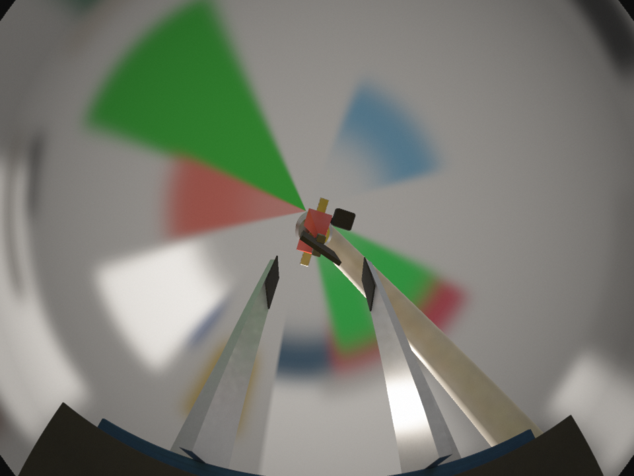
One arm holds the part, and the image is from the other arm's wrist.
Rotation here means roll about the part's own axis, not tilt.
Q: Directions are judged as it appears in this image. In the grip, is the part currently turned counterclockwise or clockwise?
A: clockwise

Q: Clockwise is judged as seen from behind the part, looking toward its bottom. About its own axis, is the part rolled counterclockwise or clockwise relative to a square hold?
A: counterclockwise

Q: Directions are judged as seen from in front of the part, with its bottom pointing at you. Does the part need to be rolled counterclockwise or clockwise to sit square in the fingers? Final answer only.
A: counterclockwise

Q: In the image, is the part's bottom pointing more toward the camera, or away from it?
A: toward
